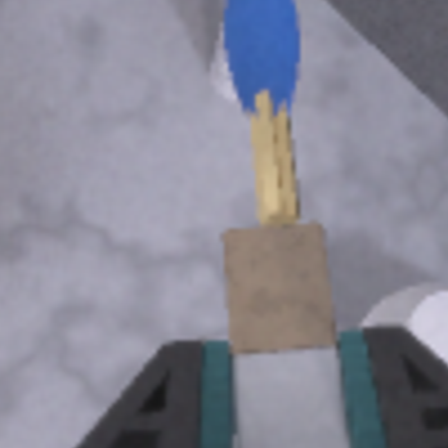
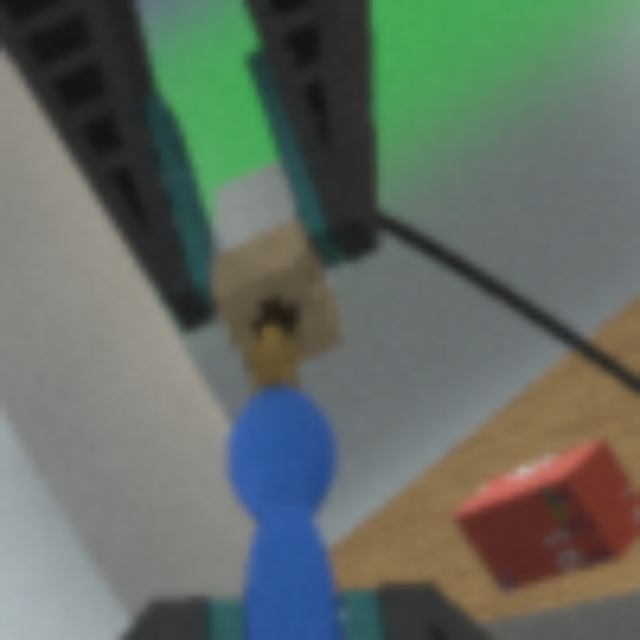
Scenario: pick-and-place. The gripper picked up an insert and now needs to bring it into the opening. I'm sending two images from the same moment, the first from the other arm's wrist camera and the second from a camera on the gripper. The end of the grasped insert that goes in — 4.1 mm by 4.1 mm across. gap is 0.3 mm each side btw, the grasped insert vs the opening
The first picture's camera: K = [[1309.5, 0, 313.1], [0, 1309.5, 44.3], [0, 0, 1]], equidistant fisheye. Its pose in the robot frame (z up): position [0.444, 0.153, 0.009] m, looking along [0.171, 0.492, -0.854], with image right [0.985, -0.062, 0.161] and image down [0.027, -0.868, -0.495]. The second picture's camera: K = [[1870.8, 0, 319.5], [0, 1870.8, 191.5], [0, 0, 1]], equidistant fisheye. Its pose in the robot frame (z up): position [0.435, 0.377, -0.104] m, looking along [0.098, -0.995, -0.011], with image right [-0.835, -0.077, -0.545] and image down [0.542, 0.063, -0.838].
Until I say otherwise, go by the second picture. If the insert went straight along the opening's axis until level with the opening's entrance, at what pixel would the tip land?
(272, 332)

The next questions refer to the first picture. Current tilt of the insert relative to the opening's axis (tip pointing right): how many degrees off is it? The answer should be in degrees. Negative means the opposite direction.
0.2

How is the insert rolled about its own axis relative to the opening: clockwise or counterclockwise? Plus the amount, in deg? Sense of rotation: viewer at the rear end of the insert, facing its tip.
Unclear from this view: probably between 29.0° clockwise and 8.0° counterclockwise. I'd look again from closer, or from another side.

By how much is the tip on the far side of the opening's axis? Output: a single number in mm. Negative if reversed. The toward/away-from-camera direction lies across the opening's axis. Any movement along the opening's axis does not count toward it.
1

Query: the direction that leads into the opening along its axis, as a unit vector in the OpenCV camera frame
[0.10, 0.74, -0.67]

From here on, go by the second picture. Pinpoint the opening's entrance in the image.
(277, 321)

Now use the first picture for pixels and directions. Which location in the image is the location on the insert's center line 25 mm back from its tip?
(262, 43)

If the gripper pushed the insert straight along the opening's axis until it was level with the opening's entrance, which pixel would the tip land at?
(283, 254)

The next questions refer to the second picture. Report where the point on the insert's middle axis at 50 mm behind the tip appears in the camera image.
(290, 577)

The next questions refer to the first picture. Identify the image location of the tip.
(280, 222)

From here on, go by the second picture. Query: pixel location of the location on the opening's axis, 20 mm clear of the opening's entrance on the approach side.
(283, 393)

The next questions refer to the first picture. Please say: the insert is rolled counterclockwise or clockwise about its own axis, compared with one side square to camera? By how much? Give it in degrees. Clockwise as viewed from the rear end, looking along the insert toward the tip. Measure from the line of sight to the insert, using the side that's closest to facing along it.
Can't tell exactly from this view: somewhere between 39.0° clockwise and 8.0° counterclockwise. I'd look again from closer, or from another side.

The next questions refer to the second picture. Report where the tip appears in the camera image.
(273, 345)

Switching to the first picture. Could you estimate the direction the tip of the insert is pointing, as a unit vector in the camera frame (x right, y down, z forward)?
[0.10, 0.74, -0.67]

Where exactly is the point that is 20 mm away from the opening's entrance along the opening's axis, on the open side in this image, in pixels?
(260, 99)

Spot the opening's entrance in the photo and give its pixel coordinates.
(274, 251)
